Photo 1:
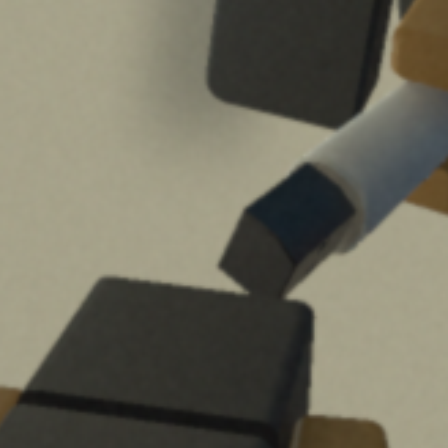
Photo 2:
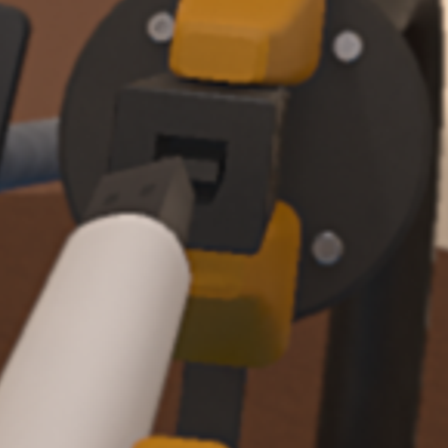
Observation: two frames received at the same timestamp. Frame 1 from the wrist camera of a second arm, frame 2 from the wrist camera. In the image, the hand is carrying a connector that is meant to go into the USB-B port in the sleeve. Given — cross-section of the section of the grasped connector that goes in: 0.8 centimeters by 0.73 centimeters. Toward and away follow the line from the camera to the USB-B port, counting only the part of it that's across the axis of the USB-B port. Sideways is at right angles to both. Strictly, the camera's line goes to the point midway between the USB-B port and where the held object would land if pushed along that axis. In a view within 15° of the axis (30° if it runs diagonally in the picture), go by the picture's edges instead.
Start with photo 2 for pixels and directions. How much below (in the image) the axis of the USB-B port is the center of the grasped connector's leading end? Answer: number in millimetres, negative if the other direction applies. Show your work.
Tip at (154, 196), USB-B port at (188, 170)
Gap along the axis ≈ 15.1 mm
Pushed straight in, it lands at (177, 174)
Its miss has a component of 4.4 px toward the bottom of the picture
Scale that way ≈ 8.93 px/mm
Offset = 4.4 / 8.93 = 0.5 mm
Answer: +0.5
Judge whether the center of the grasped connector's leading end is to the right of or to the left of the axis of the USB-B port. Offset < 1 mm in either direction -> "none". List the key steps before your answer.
Tip at (154, 196), USB-B port at (188, 170)
Gap along the axis ≈ 15.1 mm
Pushed straight in, it lands at (177, 174)
Its miss has a component of 11.3 px left
Scale that way ≈ 8.86 px/mm
Offset = 11.3 / 8.86 = 1.3 mm
Answer: Left
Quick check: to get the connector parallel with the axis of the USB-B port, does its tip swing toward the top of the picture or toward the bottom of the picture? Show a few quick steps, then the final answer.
Tip at (154, 196)
30 mm back along its center line: (74, 410)
If it were straight, that would be at (81, 266)
The difference has a component of 152.0 px toward the bottom of the picture
At about 14.31 px/mm, that's 152.0 / 14.31 = 10.6 mm
Its rear end leans asin(10.6 / 30) = 21° that way, so its tip points toward the top of the picture
Answer: Down
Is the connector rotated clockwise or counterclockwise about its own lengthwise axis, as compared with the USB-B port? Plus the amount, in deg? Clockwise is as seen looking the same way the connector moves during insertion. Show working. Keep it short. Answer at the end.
Across its tip, its midline runs from (116, 206) to (192, 187)
Matched to the USB-B port, that would run from (113, 192) to (194, 200)
So it's rolled about 22° counterclockwise
Answer: Counterclockwise, 22°
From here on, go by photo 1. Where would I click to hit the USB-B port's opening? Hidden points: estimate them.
(203, 382)
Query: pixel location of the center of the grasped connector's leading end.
(256, 262)
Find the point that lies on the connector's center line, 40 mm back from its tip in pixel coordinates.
(430, 115)
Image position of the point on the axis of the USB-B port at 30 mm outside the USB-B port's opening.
(283, 193)
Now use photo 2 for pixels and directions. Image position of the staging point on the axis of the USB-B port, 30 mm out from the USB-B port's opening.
(138, 219)
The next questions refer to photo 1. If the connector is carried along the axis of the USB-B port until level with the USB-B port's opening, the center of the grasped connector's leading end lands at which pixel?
(211, 371)
